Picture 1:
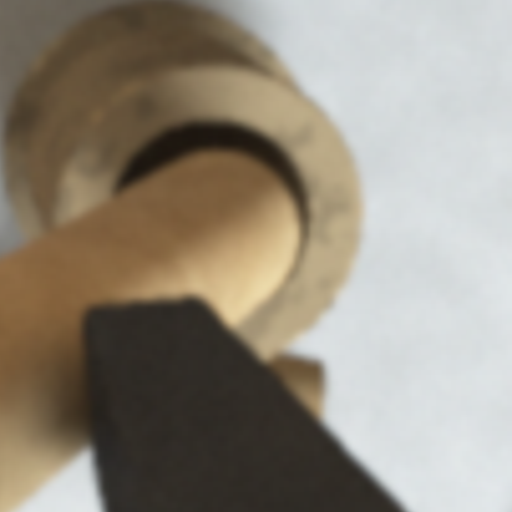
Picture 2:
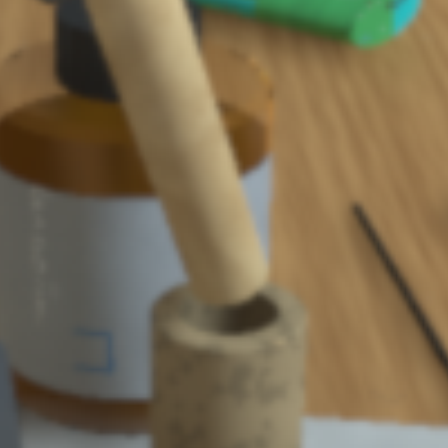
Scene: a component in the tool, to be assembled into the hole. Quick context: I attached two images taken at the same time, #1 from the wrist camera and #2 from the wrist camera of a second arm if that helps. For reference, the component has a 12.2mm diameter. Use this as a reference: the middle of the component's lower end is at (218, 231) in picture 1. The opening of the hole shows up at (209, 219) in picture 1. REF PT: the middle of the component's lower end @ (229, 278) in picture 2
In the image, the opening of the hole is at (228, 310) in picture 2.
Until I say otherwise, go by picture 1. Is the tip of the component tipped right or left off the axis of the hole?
Right
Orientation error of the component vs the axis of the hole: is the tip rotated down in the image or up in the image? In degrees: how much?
Up, 0.3°
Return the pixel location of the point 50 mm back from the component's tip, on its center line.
(20, 366)
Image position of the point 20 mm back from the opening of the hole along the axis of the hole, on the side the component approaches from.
(247, 263)
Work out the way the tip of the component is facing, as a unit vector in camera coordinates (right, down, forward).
[0.33, -0.21, 0.92]
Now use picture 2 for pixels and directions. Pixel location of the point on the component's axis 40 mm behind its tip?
(156, 65)
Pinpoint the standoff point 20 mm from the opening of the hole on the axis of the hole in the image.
(231, 192)
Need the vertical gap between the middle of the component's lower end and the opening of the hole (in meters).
0.0057 m
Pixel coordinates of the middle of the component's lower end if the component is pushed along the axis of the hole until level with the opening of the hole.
(228, 310)
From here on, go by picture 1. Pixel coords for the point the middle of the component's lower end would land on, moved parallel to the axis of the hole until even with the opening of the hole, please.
(208, 219)
